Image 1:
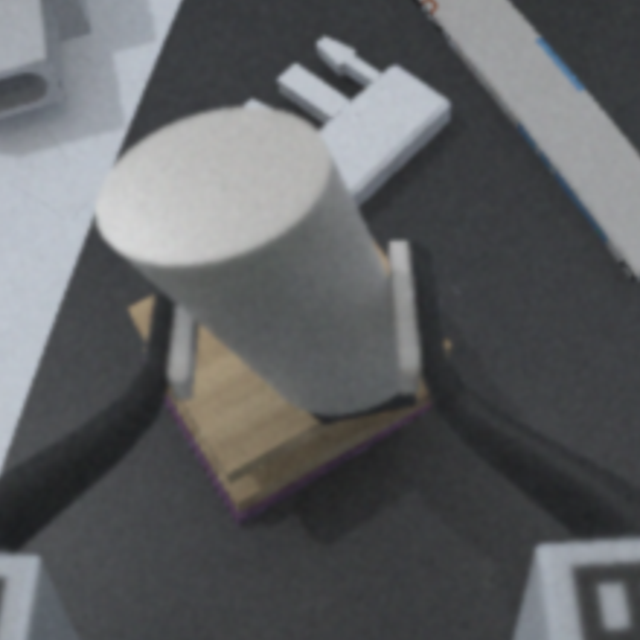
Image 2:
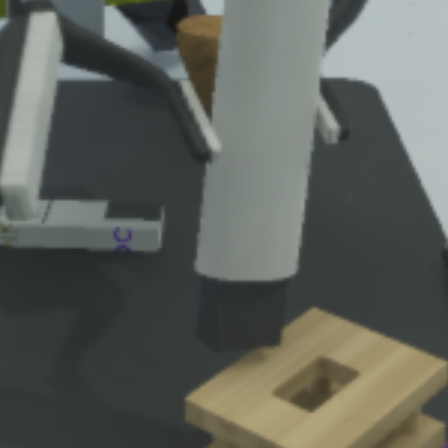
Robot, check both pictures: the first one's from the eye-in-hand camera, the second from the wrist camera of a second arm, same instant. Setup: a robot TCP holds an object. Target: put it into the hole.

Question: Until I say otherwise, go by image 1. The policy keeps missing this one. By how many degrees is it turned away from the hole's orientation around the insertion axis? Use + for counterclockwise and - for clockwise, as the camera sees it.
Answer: -23°

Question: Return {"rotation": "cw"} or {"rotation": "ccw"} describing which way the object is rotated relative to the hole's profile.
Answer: {"rotation": "cw"}

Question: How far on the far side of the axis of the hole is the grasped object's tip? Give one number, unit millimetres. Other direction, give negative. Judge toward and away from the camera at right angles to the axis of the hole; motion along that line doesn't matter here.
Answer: -13.6

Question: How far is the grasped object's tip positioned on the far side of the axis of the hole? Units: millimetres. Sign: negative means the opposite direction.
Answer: -13.6

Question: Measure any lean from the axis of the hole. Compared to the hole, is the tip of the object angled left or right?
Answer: Right.

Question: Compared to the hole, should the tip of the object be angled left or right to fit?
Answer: Left.

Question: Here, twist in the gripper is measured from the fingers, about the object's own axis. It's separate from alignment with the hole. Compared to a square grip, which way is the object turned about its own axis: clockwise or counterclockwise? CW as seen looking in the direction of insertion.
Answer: Counterclockwise

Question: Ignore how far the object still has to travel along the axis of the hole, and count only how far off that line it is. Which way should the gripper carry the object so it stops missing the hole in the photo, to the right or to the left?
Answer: It should carry it to the left.

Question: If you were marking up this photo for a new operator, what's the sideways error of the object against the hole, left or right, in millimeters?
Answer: Right, 11.1 mm

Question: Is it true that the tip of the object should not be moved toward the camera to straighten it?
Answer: No

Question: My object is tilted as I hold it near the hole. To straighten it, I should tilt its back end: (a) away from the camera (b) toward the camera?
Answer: a
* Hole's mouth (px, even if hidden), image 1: (292, 322)
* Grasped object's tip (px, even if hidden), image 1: (365, 388)
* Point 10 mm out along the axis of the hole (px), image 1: (289, 291)
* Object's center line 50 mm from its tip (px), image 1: (283, 280)
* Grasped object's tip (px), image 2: (238, 341)
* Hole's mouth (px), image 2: (316, 383)
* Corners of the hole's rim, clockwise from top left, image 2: (268, 393), (320, 354), (363, 373), (311, 413)
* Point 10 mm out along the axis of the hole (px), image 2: (316, 340)
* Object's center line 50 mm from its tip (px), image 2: (266, 94)
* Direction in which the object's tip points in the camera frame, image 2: [-0.11, 0.96, 0.24]
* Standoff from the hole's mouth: 4.0 mm
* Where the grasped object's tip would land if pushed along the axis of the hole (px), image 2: (238, 358)
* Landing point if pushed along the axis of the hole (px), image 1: (364, 398)

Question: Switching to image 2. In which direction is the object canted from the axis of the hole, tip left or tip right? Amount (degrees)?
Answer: Left, 8 deg

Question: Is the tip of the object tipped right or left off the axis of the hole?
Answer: Left
